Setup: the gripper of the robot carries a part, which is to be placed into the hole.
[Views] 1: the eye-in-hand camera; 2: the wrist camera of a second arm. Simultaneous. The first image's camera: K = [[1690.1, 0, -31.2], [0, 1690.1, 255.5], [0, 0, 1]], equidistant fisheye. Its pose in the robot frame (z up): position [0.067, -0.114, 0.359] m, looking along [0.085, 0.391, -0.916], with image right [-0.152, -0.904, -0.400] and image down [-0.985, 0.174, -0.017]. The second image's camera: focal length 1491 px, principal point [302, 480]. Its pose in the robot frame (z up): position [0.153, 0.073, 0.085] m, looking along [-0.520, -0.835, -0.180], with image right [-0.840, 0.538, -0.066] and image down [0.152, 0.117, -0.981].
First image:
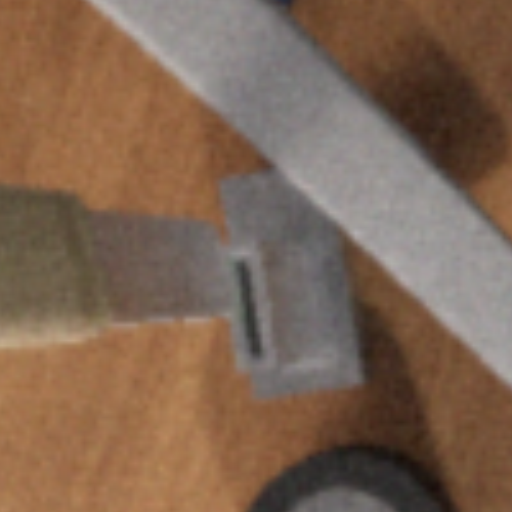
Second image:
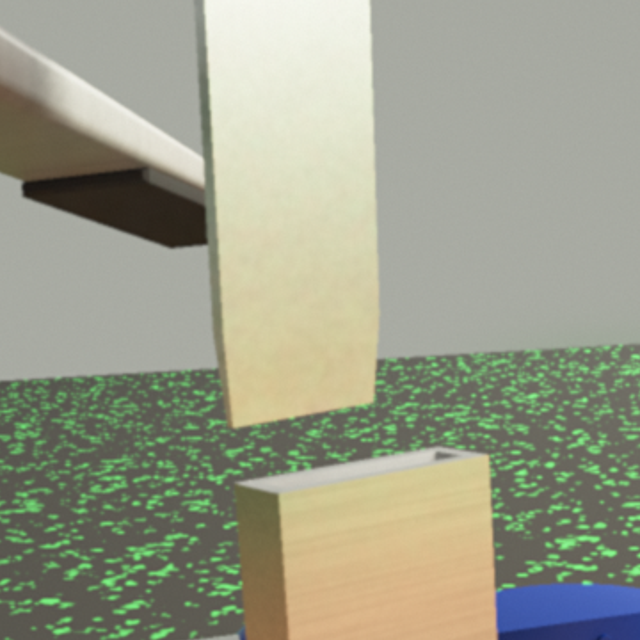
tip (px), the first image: [226, 269]
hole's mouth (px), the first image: [247, 306]
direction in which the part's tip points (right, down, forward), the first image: [0.44, 0.01, 0.90]
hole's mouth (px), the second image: [364, 468]
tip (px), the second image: [302, 414]
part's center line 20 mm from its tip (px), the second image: [292, 184]
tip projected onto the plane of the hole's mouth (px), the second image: [307, 481]
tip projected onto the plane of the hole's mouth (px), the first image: [234, 269]

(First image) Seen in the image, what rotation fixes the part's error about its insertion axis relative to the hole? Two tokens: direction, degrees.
clockwise 5

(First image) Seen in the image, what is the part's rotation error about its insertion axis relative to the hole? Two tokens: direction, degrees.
anticlockwise 5

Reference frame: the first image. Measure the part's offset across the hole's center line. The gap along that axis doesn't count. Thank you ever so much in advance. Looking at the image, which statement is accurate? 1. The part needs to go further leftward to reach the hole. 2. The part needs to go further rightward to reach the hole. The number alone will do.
2

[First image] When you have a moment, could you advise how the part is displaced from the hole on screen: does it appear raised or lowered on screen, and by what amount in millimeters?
Raised, 7 mm

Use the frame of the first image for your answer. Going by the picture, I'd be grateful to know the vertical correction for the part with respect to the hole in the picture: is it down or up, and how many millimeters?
Down, 7 mm

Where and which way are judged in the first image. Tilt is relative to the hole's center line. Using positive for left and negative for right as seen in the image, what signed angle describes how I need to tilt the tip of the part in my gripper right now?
3°

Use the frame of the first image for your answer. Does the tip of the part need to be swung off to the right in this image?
No.

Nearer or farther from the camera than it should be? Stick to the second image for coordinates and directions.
nearer

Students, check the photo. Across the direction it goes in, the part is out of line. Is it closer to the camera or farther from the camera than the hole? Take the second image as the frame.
Closer
